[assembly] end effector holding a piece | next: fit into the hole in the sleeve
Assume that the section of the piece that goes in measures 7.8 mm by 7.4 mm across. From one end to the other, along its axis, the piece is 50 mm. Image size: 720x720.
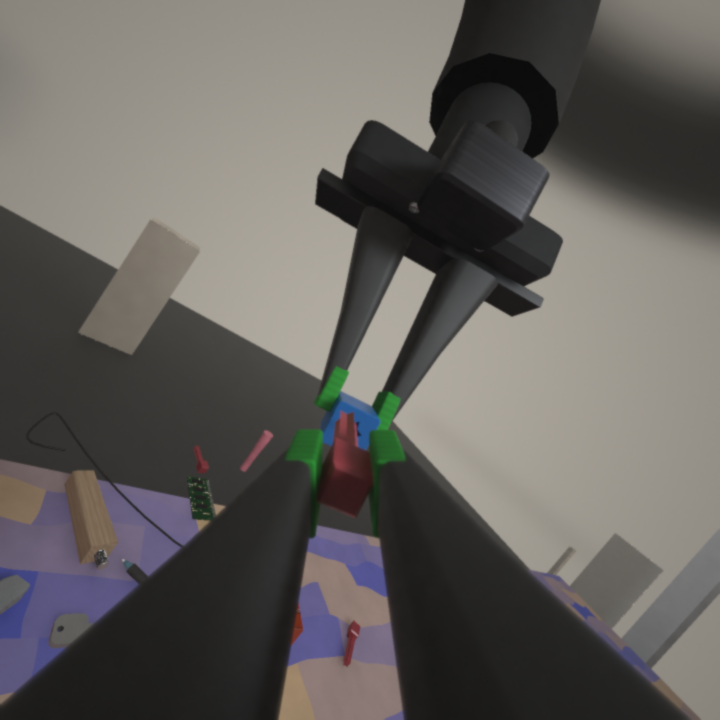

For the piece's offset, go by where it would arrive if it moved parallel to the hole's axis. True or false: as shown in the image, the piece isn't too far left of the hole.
False
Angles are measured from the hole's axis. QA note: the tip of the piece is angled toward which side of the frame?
Right
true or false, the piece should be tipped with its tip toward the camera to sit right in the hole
false
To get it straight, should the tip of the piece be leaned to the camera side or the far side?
Lean it 2° to the far side.
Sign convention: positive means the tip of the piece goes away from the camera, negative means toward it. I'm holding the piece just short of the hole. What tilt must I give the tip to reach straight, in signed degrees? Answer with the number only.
2
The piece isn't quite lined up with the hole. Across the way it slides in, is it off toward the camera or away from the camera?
toward
